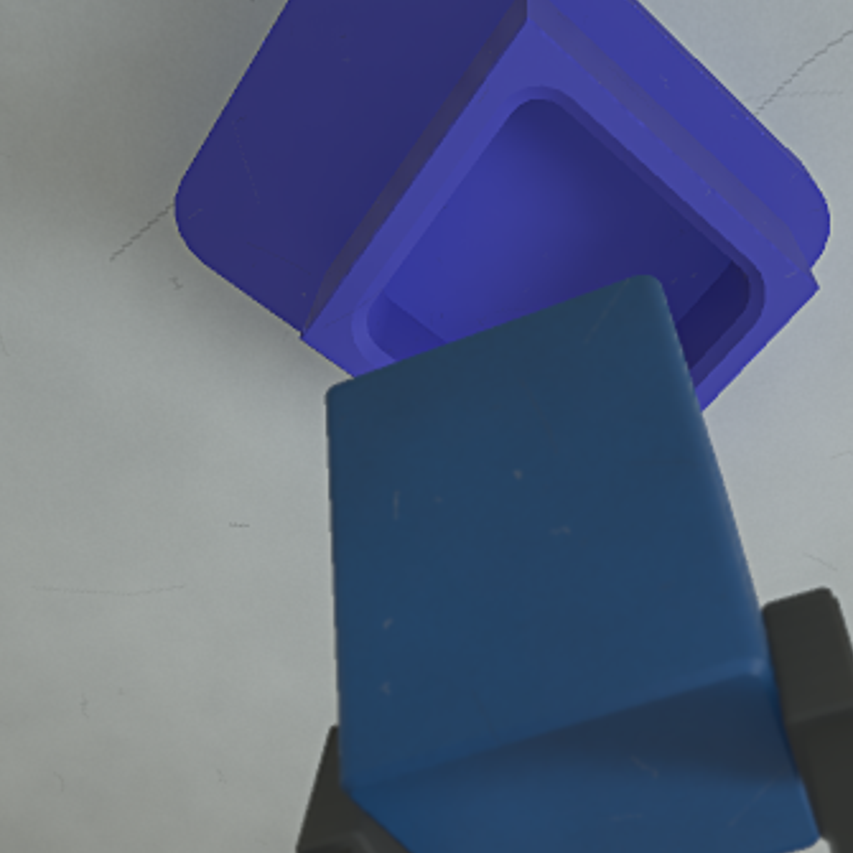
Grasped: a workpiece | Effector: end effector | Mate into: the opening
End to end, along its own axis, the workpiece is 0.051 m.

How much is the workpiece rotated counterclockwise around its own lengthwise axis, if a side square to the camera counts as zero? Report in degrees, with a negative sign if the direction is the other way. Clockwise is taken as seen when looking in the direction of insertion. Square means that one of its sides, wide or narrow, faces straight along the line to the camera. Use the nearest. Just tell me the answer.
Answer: 12.1
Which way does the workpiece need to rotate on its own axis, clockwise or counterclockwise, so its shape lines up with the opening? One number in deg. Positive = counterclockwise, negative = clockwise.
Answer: 30.9
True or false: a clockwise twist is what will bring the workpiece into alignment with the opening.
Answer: False
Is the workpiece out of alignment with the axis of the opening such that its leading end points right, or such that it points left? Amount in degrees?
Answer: left, 6.7°
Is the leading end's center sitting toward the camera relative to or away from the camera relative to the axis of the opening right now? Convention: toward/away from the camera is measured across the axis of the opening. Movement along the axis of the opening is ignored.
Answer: toward
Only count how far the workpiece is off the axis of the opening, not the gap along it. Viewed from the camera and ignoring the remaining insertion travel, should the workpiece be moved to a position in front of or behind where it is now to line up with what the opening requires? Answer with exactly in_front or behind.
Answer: behind
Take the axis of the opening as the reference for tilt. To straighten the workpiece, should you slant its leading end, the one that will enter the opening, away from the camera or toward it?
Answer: away
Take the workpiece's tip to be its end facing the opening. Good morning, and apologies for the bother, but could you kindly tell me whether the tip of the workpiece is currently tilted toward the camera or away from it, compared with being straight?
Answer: Toward
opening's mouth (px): [558, 314]
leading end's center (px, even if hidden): [541, 446]
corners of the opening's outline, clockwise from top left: [534, 85], [766, 294], [577, 498], [351, 334]
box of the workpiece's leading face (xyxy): [328, 272, 720, 580]
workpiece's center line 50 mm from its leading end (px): [605, 809]
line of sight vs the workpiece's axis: 44.7°
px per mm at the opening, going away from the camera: 6.5
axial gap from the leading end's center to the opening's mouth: 45.6 mm
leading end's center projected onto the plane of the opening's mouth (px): [540, 306]
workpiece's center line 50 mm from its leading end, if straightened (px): [541, 707]
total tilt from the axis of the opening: 19.0°
